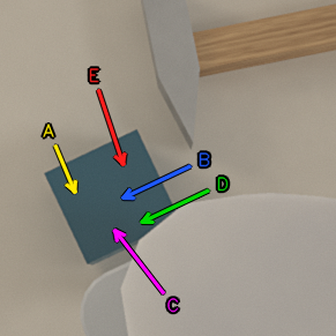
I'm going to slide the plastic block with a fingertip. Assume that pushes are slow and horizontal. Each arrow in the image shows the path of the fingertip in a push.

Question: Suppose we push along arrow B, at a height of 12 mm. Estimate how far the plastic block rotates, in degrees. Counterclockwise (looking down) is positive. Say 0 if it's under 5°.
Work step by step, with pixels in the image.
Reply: The push goes from (189, 166) to (123, 197).
In the image, it goes mostly left.
The center of mass is at (113, 200).
The push's line passes through the center of mass.
Pushing left, through the center of mass, slides it with almost no turn.
Answer: 0
